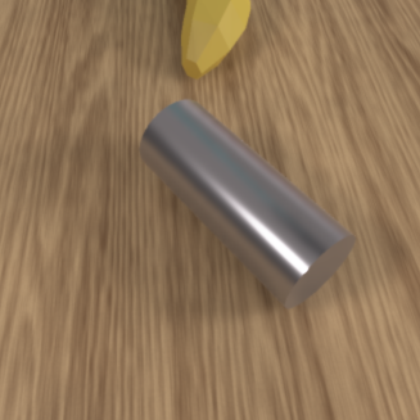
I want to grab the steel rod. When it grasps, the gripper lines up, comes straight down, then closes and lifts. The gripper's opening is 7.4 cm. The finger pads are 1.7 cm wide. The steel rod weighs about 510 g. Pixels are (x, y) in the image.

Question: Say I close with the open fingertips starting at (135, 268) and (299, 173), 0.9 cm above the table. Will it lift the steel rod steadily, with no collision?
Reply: Yes
